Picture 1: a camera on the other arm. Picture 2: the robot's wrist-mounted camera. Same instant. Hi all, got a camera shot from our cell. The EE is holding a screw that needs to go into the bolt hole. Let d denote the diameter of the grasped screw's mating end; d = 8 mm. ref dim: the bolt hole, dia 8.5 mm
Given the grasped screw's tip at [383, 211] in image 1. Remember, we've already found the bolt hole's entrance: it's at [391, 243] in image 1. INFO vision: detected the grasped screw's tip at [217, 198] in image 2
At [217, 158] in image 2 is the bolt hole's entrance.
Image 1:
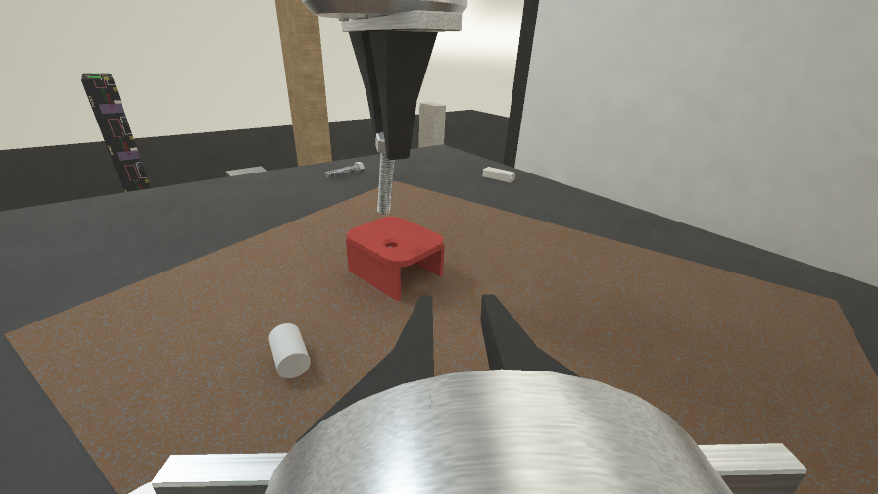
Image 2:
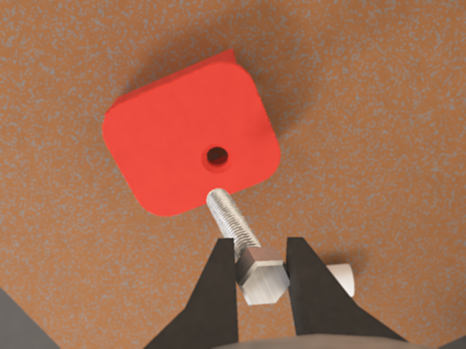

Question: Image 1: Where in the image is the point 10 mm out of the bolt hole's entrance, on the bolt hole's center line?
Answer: [391, 229]
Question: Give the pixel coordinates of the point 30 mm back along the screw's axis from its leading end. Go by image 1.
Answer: [386, 169]
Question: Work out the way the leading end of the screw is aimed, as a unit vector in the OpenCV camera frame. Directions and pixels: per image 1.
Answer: [-0.15, 0.74, 0.66]
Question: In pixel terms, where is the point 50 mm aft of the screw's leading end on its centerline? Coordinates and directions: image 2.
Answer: [266, 284]
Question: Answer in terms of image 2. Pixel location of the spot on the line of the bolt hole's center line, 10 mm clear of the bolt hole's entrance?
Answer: [217, 169]
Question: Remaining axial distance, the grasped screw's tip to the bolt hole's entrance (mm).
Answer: 23.6 mm
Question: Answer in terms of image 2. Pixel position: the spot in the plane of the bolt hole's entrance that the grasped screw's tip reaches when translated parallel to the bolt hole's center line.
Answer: [218, 171]
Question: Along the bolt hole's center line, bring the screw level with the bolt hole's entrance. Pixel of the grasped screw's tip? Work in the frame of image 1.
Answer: [384, 244]
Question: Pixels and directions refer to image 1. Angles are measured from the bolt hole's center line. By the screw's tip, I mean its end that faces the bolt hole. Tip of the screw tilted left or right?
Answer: Left
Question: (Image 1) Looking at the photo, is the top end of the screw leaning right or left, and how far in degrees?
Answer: Right, 5°
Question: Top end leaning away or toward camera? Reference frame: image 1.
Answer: toward
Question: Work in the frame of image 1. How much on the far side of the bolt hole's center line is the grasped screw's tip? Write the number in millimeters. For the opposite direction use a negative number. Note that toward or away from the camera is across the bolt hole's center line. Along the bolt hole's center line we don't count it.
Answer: -1.8
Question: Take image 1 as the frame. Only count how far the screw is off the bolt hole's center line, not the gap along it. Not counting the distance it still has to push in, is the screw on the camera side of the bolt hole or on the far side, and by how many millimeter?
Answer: On the camera side, 1.8 mm.
